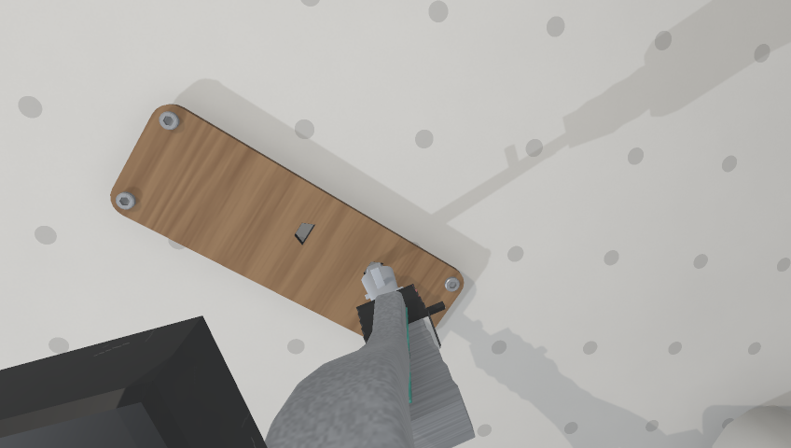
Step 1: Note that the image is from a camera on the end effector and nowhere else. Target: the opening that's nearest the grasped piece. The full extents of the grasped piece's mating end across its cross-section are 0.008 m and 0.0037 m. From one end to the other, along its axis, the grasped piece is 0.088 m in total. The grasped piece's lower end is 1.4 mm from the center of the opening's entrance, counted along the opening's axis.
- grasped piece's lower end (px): (374, 268)
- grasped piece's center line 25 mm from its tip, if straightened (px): (382, 297)
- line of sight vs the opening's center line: 23°
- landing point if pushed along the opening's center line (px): (374, 267)
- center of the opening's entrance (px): (372, 270)

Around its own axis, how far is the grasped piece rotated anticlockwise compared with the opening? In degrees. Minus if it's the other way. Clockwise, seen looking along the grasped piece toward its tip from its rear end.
-37

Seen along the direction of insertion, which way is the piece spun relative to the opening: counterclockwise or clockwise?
It's spun clockwise.
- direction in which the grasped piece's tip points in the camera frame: [-0.18, -0.27, 0.94]
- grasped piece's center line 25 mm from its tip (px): (385, 296)

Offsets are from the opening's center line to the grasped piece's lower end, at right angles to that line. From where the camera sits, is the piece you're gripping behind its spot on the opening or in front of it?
In front

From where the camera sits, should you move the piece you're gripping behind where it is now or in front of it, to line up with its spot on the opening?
Behind

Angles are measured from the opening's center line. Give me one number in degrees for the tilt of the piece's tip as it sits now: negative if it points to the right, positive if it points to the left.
+2°

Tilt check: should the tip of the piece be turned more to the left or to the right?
right
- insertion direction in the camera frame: [-0.15, -0.29, 0.95]
